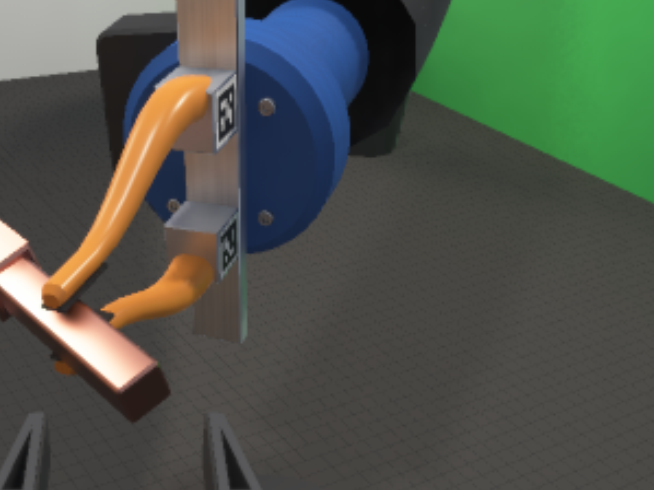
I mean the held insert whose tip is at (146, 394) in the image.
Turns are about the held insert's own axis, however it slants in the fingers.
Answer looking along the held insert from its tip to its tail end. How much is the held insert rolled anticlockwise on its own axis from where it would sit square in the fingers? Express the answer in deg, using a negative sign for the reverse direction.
+15
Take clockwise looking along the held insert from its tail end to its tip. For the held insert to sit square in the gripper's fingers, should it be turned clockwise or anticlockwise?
Anticlockwise
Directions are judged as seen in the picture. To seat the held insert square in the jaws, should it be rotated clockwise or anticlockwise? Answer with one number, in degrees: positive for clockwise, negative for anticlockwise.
+15
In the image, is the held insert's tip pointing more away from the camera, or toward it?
Toward
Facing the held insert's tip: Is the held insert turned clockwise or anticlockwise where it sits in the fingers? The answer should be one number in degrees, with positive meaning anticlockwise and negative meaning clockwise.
+15
